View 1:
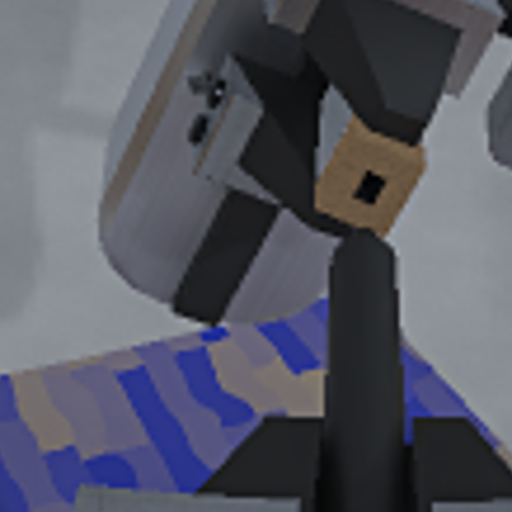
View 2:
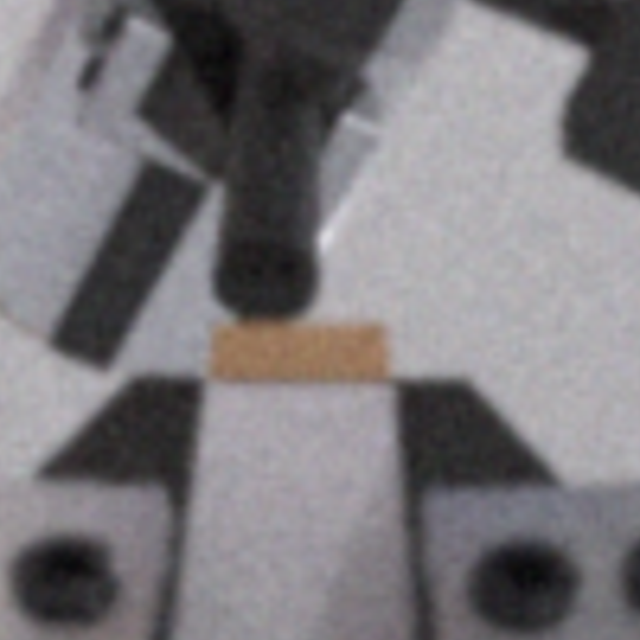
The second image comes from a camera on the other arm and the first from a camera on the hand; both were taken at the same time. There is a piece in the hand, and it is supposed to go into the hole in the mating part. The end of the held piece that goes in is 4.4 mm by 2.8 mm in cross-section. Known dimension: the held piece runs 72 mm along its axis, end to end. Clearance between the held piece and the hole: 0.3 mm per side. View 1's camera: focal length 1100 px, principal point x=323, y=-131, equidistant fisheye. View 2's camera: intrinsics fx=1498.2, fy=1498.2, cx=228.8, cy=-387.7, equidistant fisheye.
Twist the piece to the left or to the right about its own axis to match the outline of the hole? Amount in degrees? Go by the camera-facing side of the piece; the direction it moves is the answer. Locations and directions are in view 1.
Hard to tell from this view: somewhere between 12° left and 20° right. A closer look or another angle would help.
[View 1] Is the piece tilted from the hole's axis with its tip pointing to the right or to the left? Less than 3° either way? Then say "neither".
neither
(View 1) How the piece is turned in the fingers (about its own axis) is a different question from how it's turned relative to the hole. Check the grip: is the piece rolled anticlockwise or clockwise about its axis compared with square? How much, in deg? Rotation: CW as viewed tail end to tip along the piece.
Unclear from this view: probably between 34° clockwise and 2° clockwise. I'd look again from closer, or from another side.
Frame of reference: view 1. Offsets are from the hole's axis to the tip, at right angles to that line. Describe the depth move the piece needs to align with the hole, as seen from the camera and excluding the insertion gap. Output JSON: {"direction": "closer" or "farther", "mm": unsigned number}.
{"direction": "closer", "mm": 3}
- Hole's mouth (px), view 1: x=369, y=188
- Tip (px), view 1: x=362, y=240
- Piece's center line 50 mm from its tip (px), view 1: x=364, y=485
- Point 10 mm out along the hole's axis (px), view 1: x=370, y=221
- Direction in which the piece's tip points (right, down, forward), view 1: [0.03, -0.19, 0.98]
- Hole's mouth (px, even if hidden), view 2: x=299, y=386
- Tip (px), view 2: x=263, y=319
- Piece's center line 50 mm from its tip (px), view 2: x=276, y=103
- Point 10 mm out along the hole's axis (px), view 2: x=300, y=323
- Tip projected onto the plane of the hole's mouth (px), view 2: x=259, y=382
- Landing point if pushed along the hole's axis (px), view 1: x=361, y=205
